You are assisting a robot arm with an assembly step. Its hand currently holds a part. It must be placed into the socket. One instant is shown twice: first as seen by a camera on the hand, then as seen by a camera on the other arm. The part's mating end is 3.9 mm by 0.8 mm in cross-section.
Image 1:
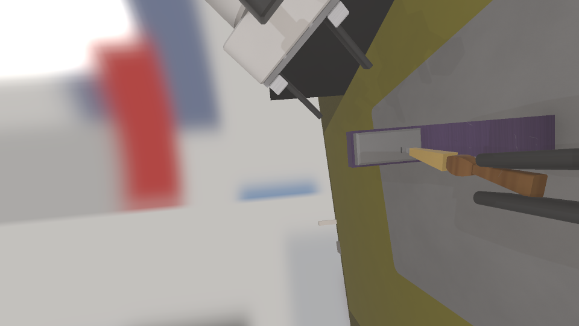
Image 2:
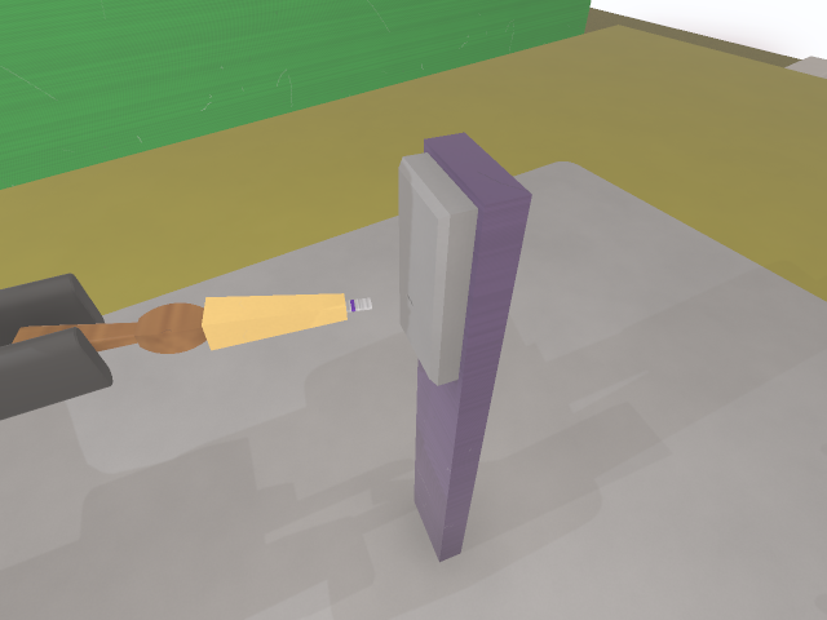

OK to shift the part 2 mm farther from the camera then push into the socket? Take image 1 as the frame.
No. Swing the part's back end 10.1 degrees up in the image, pivoting on its leading end. Then make that move, and guide it straight in.
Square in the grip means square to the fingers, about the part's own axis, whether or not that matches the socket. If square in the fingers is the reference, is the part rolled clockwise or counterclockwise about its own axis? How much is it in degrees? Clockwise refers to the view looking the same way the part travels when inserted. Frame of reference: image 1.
Unclear from this view: somewhere between 8.0 degrees clockwise and 20.0 degrees counterclockwise. I'd look again from closer, or from another side.
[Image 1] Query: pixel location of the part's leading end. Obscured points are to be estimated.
(406, 149)
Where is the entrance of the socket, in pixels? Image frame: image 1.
(401, 150)
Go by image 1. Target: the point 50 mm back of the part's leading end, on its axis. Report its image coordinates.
(470, 167)
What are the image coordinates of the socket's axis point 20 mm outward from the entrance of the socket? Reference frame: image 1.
(419, 150)
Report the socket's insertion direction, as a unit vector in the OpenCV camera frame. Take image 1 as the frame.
[-0.06, -0.06, 1.00]
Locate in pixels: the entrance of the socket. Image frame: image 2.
(409, 299)
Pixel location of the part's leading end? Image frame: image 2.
(371, 303)
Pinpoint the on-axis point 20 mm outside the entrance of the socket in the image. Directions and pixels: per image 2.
(331, 319)
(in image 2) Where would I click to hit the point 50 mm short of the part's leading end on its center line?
(151, 330)
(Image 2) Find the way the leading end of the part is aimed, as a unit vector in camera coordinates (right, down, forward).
[0.98, -0.13, 0.16]
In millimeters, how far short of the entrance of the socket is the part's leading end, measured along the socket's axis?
10 mm
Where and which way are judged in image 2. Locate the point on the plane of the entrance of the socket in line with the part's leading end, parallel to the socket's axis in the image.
(410, 293)
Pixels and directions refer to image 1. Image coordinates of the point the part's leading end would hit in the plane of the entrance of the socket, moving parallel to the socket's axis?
(398, 149)
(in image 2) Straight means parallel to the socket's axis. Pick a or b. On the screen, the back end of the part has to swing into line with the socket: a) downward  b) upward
a
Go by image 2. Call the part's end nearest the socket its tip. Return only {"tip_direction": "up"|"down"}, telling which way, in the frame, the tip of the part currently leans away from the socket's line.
{"tip_direction": "down"}
